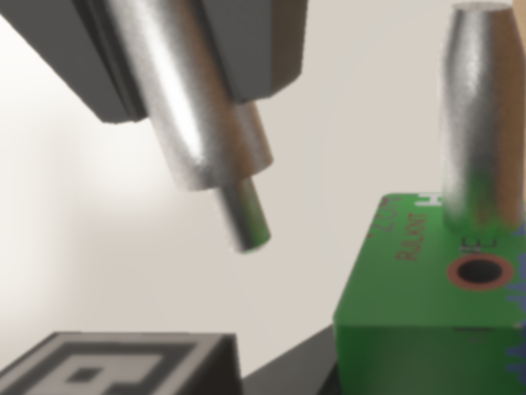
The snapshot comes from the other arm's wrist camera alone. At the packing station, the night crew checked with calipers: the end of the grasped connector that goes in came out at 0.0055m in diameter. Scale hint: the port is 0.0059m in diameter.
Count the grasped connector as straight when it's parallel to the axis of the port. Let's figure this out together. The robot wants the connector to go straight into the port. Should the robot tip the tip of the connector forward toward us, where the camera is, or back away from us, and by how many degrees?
Back away from us, 5 degrees.

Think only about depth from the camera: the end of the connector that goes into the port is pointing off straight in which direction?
Toward the camera

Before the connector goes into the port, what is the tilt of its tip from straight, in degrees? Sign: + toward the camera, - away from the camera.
+5°

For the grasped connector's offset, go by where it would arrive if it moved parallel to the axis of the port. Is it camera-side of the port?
No.

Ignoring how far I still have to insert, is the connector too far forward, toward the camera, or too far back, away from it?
It's too far back.

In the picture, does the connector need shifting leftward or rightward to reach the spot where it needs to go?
It needs shifting rightward.

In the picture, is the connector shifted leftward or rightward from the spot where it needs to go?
It's shifted leftward.

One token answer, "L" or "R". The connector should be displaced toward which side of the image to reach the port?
R

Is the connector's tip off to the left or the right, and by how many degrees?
The right, 9°
